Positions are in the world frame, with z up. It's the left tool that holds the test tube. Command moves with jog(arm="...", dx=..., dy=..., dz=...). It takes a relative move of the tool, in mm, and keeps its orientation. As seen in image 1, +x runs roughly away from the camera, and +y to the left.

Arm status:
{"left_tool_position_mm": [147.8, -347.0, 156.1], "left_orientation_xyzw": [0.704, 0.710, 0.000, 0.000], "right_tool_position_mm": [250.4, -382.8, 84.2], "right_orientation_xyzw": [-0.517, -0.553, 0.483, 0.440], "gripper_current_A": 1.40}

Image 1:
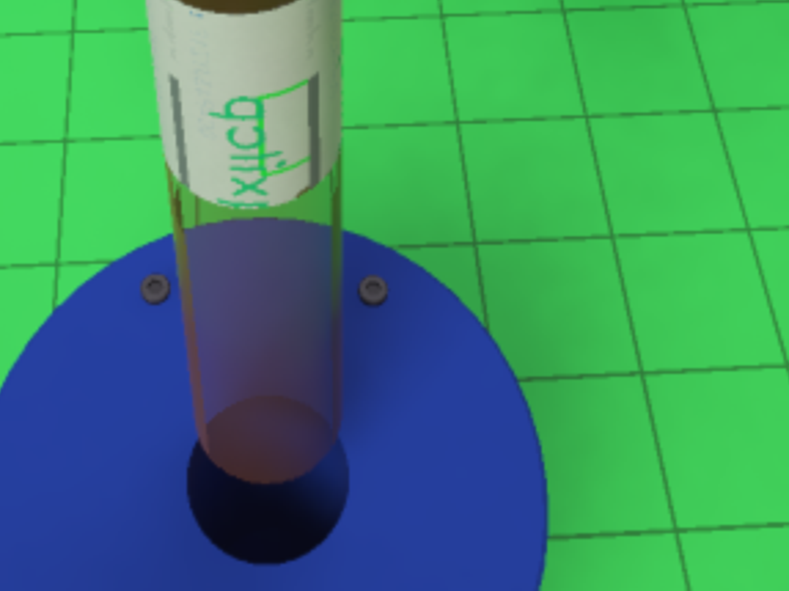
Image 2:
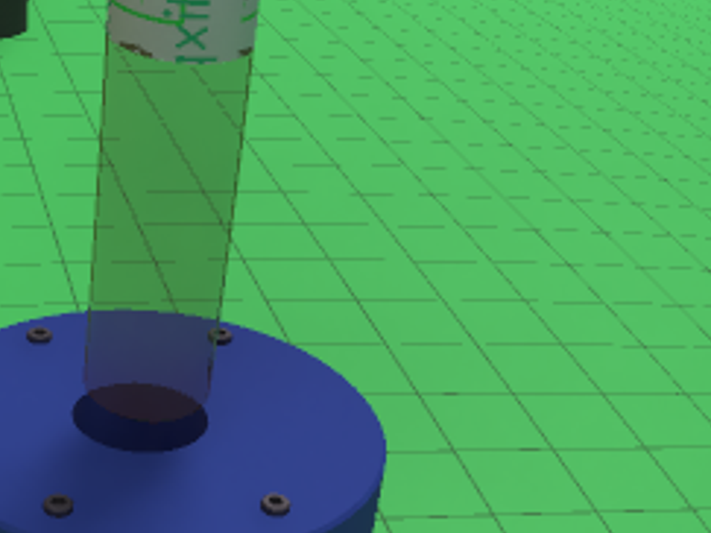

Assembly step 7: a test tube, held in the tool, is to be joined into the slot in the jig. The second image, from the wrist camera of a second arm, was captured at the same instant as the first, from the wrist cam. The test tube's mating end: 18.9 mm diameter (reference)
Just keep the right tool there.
jog(arm="right", dx=0.0, dy=0.0, dz=0.0)
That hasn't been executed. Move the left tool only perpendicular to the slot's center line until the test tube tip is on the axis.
jog(arm="left", dx=-4.9, dy=0.1, dz=0.0)
